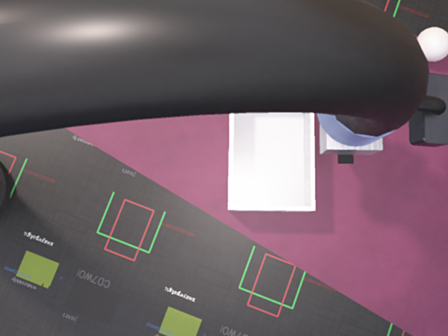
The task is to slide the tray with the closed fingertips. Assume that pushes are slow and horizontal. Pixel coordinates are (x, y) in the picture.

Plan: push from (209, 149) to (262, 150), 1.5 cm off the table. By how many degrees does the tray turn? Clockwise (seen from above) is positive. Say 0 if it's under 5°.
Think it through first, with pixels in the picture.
In the picture, it goes mostly right.
The center of mass is at (269, 151).
The push's line passes through the center of mass.
Pushing right, through the center of mass, slides it with almost no turn.
Answer: 0
